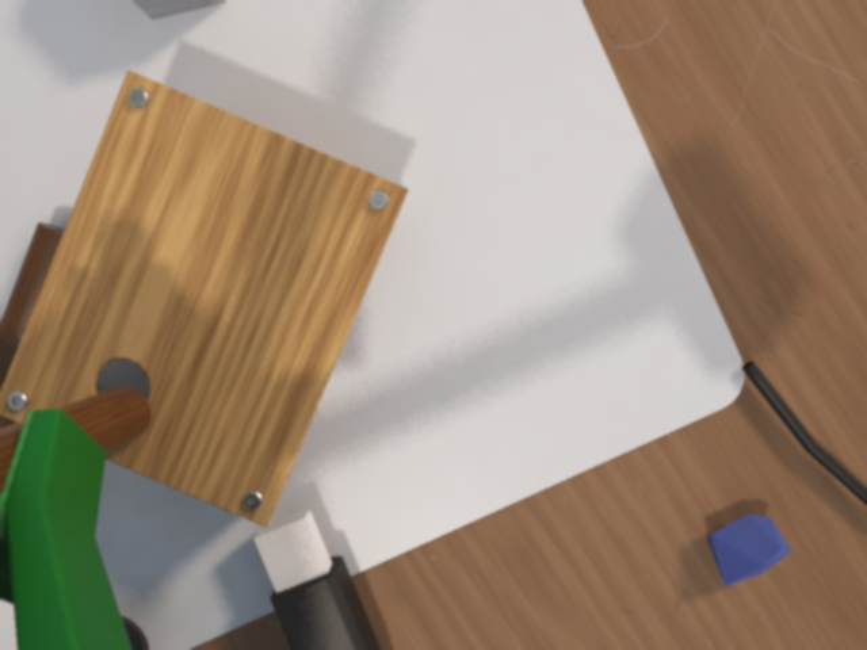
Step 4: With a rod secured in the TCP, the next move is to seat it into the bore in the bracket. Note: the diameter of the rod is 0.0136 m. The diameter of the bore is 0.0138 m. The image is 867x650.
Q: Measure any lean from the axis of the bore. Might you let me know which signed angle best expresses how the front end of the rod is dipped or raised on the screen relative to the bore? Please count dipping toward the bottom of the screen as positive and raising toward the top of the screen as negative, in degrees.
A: -1.9°

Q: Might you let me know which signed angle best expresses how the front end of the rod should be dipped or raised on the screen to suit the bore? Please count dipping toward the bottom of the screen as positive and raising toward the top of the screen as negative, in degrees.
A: +1.9°

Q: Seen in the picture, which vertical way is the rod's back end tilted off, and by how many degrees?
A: Down, 1.9°

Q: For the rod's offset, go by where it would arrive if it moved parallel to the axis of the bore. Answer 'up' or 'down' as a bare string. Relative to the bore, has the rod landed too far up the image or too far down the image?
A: down
